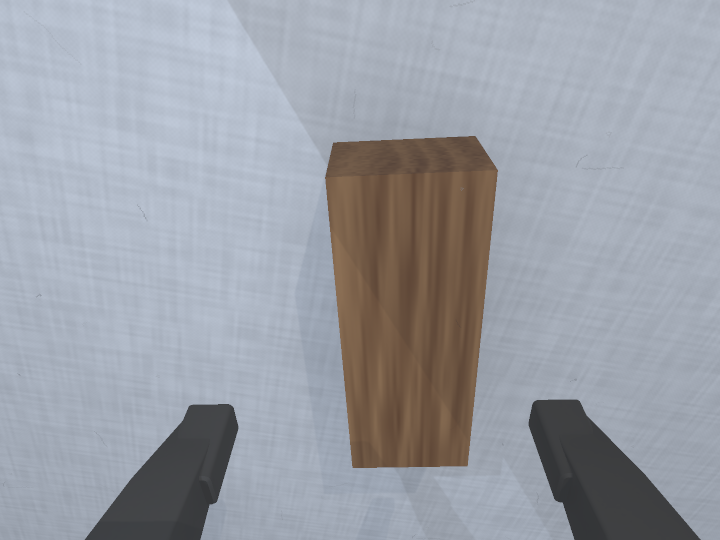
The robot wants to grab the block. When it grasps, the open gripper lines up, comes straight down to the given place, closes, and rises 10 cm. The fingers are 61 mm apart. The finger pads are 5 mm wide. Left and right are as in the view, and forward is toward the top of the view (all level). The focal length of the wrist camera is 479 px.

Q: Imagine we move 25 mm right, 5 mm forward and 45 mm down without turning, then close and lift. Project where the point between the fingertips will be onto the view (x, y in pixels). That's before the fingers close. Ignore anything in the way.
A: (467, 279)

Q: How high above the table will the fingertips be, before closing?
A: 19 mm

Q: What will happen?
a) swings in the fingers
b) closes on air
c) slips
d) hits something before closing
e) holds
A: d

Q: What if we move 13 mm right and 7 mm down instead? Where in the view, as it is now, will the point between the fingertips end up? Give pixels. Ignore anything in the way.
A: (437, 389)

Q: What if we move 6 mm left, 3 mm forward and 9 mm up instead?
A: (350, 441)
